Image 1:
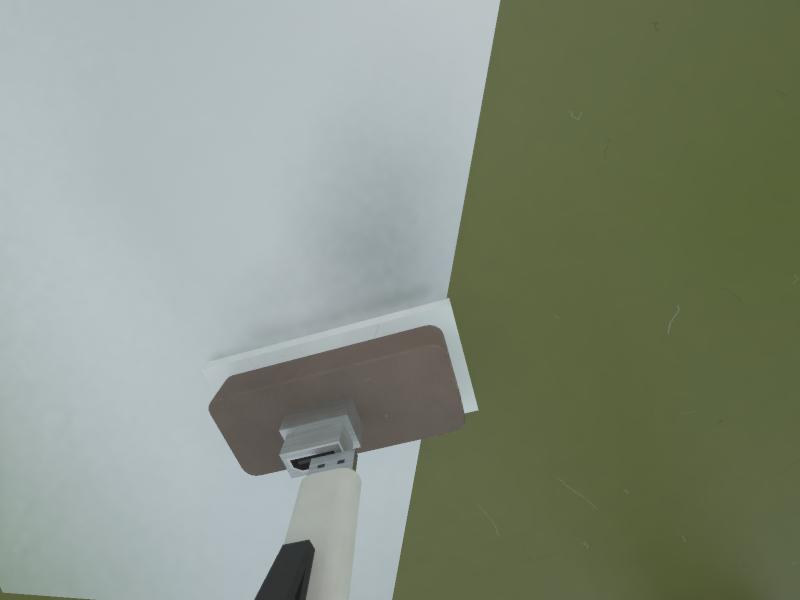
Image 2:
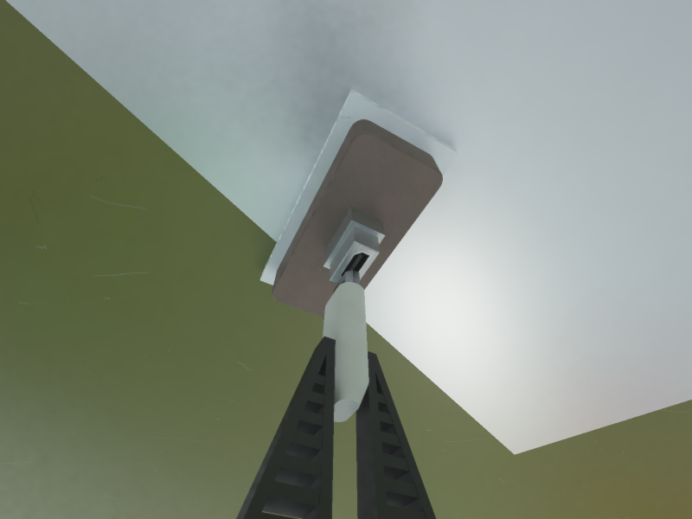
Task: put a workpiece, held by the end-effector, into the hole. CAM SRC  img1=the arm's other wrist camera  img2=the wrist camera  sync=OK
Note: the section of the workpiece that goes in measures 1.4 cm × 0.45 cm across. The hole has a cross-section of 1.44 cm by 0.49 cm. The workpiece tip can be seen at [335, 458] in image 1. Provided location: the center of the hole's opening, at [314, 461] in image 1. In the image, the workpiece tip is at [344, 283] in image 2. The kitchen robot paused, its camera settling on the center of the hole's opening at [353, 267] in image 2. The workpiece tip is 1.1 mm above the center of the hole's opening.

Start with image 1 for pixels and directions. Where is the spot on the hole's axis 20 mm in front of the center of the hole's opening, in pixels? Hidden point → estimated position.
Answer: [300, 517]
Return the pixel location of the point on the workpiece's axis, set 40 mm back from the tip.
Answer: [309, 596]
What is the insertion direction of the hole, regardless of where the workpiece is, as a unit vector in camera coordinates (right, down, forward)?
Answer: [0.00, -0.41, 0.91]
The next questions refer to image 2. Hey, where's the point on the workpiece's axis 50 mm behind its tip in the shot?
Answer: [342, 408]
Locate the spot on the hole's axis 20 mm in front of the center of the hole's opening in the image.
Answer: [354, 306]
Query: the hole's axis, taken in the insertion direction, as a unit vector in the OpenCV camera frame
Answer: [0.00, -0.61, 0.79]
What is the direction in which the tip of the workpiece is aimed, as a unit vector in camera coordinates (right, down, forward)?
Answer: [0.01, -0.60, 0.80]
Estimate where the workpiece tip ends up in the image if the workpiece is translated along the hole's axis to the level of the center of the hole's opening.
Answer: [344, 281]
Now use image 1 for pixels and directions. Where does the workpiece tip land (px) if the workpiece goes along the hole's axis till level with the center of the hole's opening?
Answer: [336, 456]
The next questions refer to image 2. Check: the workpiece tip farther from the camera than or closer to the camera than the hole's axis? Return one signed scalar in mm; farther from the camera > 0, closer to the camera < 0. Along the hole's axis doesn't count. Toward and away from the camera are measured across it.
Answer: 6.3
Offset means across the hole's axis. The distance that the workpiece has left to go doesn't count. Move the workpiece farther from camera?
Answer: No
